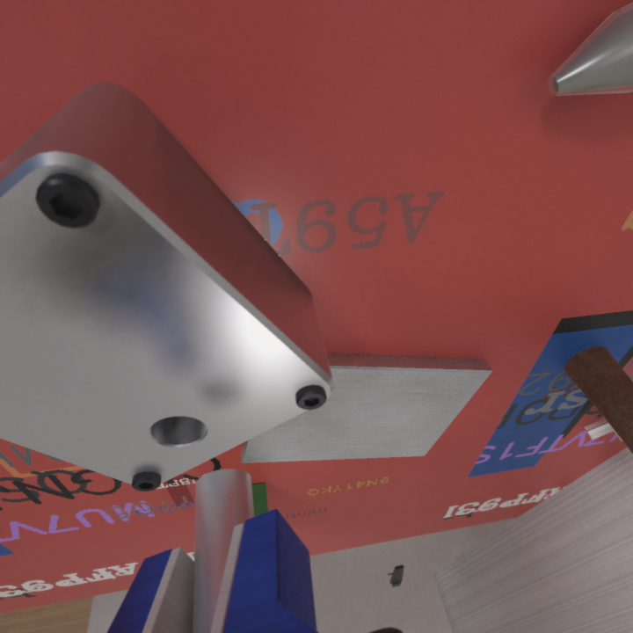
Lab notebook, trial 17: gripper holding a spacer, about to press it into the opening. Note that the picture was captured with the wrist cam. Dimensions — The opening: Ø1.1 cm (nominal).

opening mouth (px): x=178, y=432
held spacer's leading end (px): x=223, y=482
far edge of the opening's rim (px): x=179, y=446
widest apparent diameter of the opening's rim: 55 px
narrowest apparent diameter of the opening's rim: 29 px
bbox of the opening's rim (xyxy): [150, 417, 206, 446]
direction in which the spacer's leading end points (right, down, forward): [-0.19, -0.68, 0.70]
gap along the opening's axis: 11.0 mm
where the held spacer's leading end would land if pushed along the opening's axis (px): x=223, y=432
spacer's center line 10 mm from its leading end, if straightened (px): x=224, y=536
